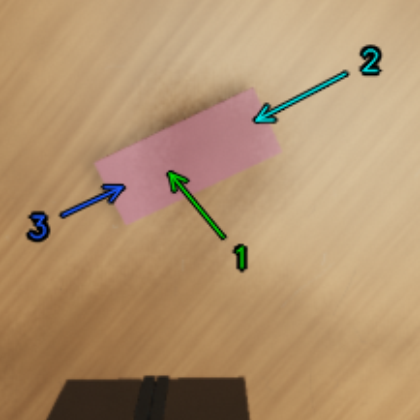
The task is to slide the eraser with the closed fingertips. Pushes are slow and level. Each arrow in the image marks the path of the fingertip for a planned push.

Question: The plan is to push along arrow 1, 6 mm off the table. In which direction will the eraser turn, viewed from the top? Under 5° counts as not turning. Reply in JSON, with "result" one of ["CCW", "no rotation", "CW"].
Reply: {"result": "CW"}
